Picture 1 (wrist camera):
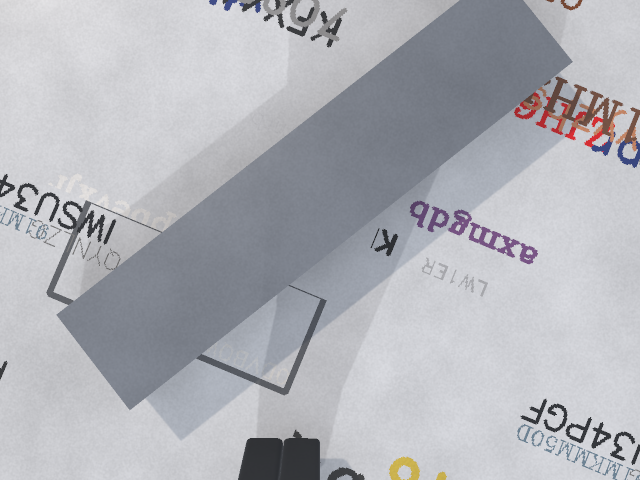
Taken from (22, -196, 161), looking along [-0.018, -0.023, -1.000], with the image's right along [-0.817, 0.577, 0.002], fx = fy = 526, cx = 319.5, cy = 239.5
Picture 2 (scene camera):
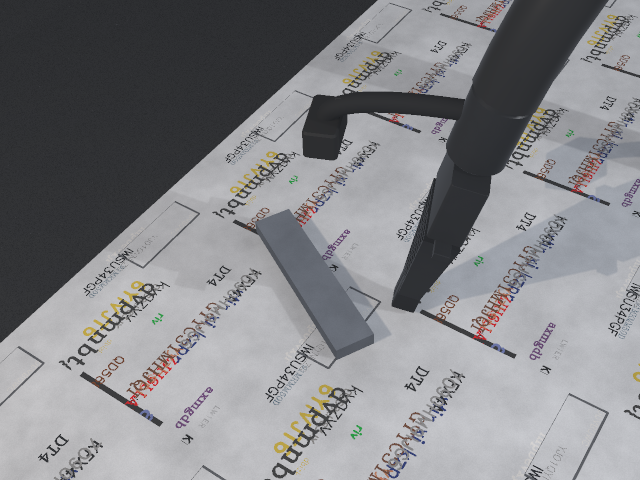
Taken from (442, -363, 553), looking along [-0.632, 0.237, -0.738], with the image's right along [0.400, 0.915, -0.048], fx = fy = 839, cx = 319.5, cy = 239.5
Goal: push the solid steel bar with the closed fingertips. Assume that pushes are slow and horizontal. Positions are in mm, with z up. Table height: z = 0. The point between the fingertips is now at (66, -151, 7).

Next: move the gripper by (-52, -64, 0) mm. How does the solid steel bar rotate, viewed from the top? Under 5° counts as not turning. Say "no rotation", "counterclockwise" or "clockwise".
clockwise
